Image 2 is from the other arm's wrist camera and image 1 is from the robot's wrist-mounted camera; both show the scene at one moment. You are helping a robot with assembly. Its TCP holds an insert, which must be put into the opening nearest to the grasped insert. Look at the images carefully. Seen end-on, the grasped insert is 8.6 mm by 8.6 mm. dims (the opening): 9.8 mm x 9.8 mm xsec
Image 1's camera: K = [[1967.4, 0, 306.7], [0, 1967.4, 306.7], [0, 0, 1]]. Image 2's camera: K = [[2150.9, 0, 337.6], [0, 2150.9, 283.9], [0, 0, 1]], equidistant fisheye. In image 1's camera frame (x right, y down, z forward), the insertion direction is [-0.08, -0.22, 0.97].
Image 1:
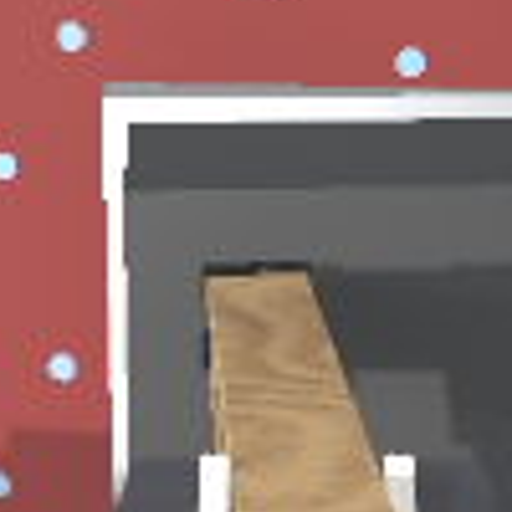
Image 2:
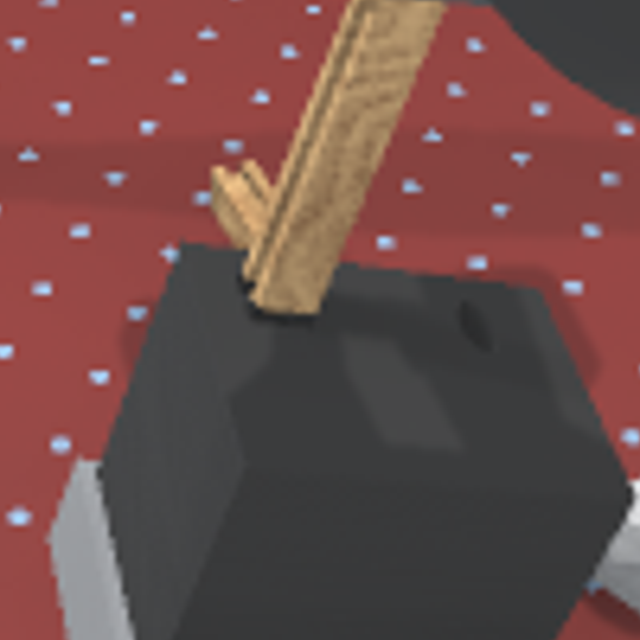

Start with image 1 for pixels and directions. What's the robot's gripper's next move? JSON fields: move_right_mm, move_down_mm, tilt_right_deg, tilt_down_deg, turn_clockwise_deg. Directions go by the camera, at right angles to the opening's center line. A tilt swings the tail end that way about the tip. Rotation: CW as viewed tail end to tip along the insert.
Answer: {"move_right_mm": 0.1, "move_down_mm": -0.1, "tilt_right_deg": 0, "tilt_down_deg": 0, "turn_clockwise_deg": 0}
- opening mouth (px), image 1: x=257, y=316
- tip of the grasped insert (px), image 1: x=257, y=322
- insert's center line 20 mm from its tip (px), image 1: x=270, y=380
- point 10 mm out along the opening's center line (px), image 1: x=264, y=343
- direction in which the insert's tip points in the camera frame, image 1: [-0.08, -0.22, 0.97]
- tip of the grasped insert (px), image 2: x=278, y=292
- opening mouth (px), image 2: x=275, y=302
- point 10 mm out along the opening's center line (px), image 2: x=297, y=246
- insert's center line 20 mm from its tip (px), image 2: x=325, y=178
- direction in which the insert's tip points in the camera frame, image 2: [-0.33, 0.77, 0.55]
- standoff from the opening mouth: 1.8 mm
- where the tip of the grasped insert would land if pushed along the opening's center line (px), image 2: x=274, y=302
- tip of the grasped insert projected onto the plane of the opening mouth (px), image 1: x=256, y=317
